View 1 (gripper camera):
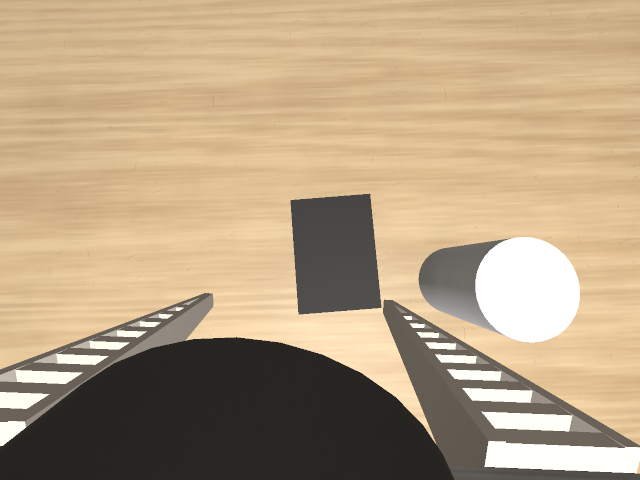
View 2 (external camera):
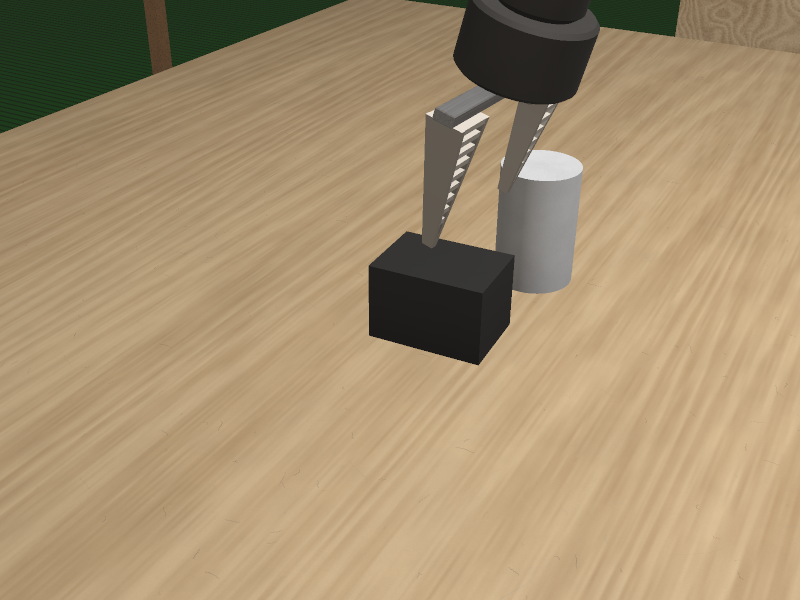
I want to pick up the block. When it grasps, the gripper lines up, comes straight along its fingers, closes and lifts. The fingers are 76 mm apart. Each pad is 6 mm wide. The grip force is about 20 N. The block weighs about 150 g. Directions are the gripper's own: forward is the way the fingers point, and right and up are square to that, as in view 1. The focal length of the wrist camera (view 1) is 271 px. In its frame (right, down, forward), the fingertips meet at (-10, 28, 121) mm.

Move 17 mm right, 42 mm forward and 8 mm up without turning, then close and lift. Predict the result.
The fingers miss it, and close on air.

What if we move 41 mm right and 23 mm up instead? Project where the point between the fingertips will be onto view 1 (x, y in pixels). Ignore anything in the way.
(394, 254)

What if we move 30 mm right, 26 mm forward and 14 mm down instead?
(355, 310)

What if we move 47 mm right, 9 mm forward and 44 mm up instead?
(406, 205)

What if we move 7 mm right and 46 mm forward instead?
(315, 274)
